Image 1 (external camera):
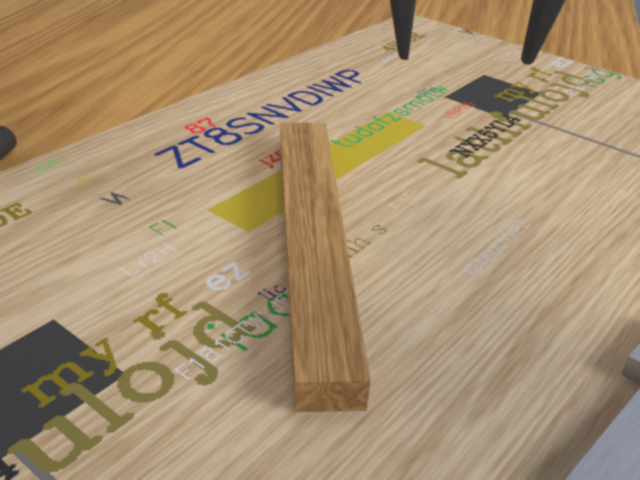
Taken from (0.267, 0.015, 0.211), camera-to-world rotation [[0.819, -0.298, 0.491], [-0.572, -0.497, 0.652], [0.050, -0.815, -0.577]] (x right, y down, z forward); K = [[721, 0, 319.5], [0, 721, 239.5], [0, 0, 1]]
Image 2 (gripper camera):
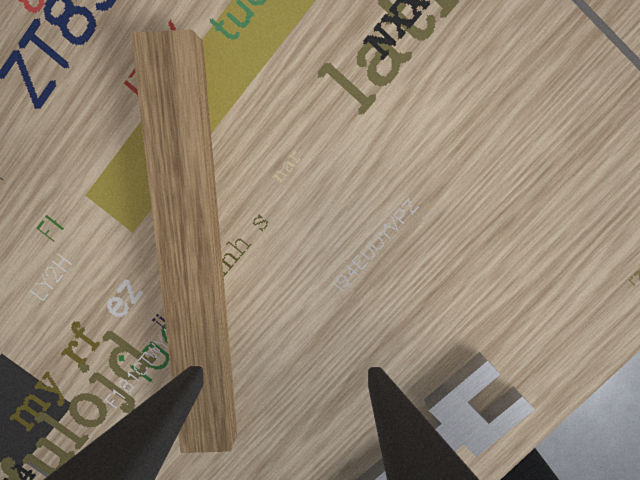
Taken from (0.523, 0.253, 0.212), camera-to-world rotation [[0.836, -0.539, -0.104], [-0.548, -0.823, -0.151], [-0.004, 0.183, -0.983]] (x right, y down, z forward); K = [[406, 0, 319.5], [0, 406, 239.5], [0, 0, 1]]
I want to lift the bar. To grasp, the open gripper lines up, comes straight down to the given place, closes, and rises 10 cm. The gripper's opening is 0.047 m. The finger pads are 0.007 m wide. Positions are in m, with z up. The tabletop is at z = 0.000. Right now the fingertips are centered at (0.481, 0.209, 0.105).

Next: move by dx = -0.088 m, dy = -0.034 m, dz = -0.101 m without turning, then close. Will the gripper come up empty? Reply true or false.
false

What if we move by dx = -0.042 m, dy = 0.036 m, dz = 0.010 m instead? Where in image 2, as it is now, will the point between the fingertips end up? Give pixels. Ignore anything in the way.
(69, 369)

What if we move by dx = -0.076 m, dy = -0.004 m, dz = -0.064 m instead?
(166, 395)

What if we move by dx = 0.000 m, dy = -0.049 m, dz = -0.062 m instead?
(358, 390)
